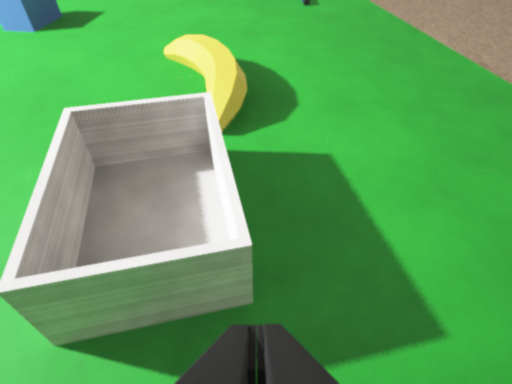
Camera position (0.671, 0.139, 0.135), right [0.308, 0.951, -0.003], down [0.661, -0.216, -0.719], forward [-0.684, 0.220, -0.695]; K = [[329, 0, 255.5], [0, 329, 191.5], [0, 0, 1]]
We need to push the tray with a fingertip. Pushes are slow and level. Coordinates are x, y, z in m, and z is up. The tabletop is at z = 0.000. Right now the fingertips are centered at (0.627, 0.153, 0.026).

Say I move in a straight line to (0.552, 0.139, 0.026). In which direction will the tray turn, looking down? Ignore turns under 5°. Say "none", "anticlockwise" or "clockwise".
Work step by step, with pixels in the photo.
The push goes from (256, 332) to (181, 191).
In the photo, it goes mostly up.
The center of mass is at (150, 201). Projected to the push's height, it's at (145, 186).
The push's line passes right of the center of mass.
Pushing up, right of the center of mass, turns it counterclockwise.
Answer: anticlockwise

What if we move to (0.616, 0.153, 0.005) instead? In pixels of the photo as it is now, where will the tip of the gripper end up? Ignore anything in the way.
(247, 327)
